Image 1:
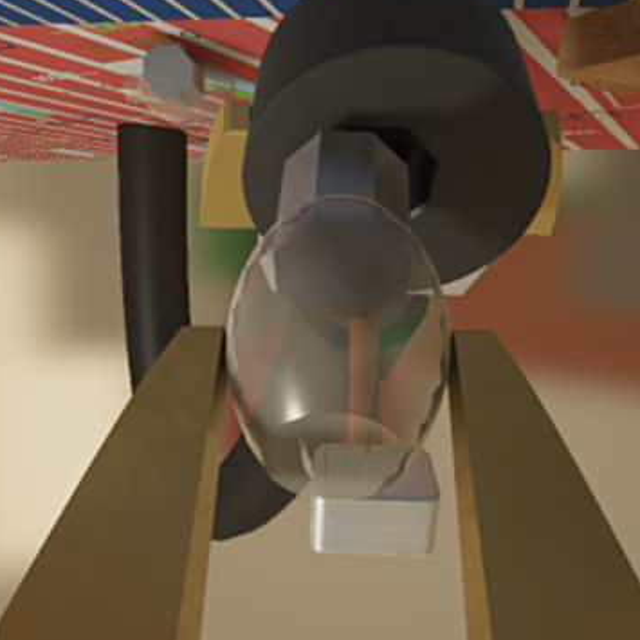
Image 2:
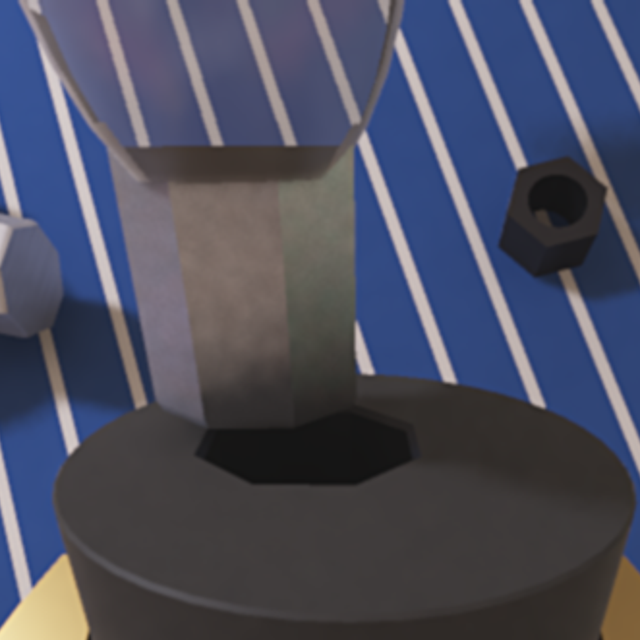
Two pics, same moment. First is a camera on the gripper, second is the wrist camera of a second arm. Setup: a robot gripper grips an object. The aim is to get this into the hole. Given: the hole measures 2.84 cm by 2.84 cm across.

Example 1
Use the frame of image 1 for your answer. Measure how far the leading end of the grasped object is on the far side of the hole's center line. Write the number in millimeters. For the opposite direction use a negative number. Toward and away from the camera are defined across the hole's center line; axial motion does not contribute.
-4.6
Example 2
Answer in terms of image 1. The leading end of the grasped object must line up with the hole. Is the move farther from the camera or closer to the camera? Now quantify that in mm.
4.6 mm farther
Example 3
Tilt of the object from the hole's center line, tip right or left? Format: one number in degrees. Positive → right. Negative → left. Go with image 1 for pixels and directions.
1.4
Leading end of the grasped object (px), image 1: (346, 180)
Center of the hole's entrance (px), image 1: (374, 181)
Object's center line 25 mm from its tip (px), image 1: (342, 259)
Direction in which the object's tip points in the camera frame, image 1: [0.02, -0.82, 0.58]
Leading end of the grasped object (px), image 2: (262, 396)
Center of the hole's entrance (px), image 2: (310, 438)
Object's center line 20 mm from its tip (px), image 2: (246, 236)
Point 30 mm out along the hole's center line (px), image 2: (302, 189)
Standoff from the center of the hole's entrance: 4.7 mm
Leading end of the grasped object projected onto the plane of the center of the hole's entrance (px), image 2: (264, 427)
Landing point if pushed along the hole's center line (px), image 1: (346, 166)
